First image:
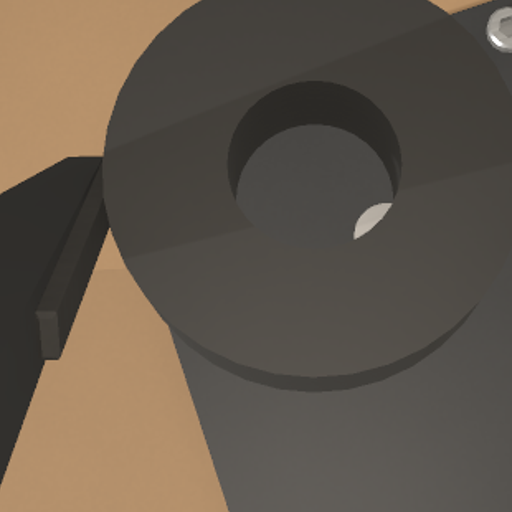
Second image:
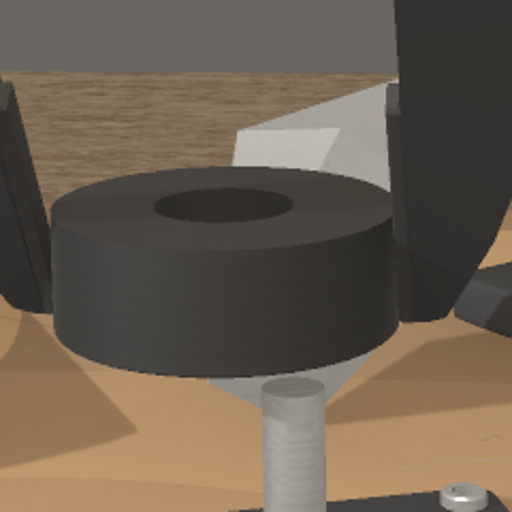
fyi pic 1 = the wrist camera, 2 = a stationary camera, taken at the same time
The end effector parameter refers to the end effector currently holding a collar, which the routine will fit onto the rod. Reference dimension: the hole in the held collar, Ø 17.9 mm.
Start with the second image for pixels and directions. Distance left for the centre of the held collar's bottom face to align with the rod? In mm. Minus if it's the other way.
-8.2
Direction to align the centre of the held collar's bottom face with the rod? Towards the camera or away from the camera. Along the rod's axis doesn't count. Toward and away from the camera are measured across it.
Towards
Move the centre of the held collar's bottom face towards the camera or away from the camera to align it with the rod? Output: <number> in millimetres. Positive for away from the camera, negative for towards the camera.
-3.6
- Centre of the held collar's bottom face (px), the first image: [314, 199]
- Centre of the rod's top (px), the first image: [387, 235]
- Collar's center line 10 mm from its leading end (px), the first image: [314, 176]
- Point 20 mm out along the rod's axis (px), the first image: [397, 193]
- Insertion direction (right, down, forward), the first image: [0.00, 0.27, 0.96]
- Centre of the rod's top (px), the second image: [293, 387]
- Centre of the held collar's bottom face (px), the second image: [226, 322]
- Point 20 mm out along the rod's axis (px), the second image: [290, 230]
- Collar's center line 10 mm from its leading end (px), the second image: [224, 245]
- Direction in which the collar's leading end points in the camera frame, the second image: [0.02, 0.99, 0.14]
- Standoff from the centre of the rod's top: 7.3 mm
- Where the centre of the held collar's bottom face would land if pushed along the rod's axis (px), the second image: [227, 378]
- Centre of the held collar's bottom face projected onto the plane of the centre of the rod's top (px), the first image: [314, 214]
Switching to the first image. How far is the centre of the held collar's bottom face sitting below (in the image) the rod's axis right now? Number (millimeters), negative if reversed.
-2.5
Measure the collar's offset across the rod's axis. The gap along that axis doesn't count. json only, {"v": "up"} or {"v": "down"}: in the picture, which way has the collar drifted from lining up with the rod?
{"v": "up"}
